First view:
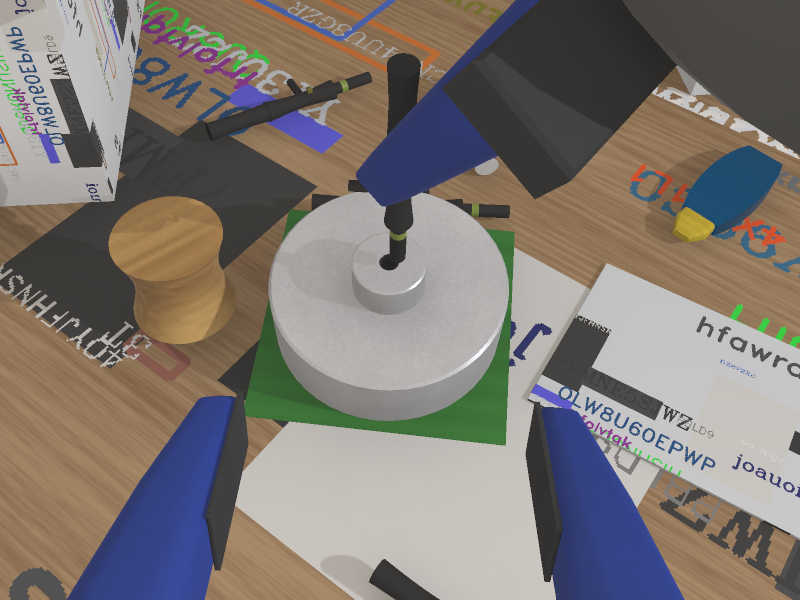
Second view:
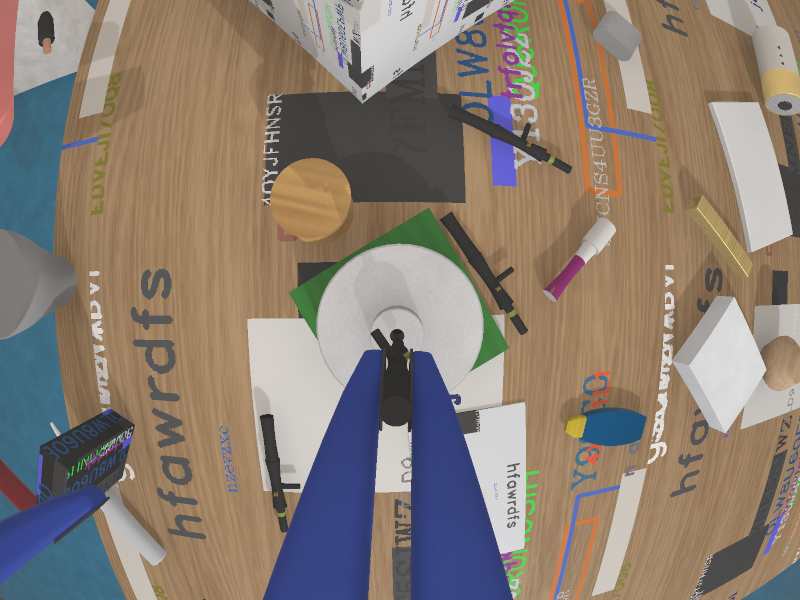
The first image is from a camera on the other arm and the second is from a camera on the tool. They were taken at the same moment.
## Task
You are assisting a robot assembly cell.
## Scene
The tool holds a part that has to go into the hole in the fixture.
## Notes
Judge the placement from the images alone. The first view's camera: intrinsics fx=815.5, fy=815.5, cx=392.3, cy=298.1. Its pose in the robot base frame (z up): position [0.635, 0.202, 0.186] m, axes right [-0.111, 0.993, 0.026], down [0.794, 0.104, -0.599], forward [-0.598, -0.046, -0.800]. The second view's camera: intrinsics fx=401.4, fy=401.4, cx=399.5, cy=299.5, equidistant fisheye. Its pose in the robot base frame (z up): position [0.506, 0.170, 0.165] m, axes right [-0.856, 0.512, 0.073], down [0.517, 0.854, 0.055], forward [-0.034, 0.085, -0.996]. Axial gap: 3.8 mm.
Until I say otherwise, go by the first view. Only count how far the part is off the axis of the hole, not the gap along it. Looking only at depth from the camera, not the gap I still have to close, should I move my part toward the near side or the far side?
Toward the far side.
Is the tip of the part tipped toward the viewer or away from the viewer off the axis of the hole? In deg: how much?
0 degrees
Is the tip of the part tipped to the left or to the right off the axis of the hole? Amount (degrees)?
0 degrees
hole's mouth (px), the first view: (389, 262)
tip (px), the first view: (397, 256)
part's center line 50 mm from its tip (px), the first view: (402, 105)
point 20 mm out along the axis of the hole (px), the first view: (390, 211)
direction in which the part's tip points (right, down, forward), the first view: [-0.01, 0.53, 0.85]
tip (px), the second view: (398, 344)
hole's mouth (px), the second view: (397, 335)
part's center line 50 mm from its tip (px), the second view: (396, 394)
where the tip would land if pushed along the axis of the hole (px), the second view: (398, 342)
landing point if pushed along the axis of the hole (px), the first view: (397, 265)
